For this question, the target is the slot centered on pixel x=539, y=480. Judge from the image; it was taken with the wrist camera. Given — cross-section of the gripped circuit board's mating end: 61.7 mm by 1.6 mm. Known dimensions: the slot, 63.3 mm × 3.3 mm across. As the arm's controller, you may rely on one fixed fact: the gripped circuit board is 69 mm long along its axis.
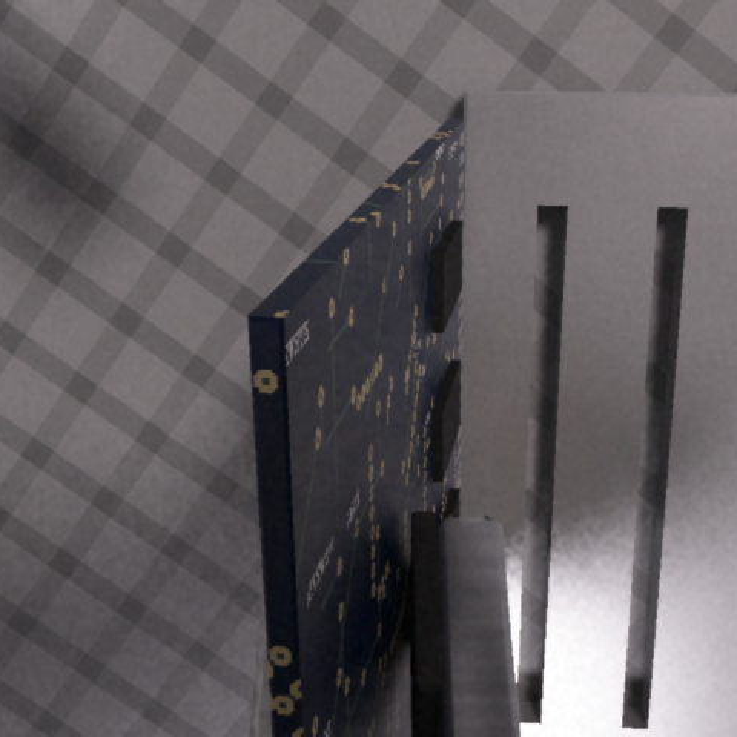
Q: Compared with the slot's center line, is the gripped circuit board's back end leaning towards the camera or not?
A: No
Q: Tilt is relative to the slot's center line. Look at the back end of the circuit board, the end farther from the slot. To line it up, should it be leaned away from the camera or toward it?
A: Toward it
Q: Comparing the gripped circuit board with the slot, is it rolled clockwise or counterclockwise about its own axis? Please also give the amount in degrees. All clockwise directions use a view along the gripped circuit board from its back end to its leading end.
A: 1° counterclockwise
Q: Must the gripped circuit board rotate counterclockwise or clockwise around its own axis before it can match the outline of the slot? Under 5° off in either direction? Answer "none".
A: none
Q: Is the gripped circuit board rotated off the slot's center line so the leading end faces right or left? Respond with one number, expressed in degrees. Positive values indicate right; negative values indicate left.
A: 7
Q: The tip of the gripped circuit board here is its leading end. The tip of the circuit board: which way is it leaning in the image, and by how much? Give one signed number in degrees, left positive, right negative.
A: -7°
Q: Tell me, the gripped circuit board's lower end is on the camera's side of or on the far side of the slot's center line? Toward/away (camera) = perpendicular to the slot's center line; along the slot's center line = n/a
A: Camera's side
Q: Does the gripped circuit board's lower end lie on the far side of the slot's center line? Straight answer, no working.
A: No
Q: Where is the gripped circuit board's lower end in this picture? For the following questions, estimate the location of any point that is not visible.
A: (454, 403)
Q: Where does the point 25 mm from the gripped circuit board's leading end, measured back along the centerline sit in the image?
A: (420, 505)
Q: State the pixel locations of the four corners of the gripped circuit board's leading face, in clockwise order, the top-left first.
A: (448, 128), (464, 128), (459, 636), (445, 635)
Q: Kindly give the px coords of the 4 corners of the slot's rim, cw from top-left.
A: (537, 205), (567, 205), (541, 724), (515, 723)
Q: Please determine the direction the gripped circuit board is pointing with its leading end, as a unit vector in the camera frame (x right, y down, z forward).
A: [0.18, -0.33, 0.93]
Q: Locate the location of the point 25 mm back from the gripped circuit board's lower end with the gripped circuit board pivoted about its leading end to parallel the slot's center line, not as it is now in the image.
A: (450, 480)
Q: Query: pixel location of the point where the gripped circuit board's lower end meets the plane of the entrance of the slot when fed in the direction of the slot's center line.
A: (454, 392)
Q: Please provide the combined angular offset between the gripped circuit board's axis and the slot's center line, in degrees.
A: 8
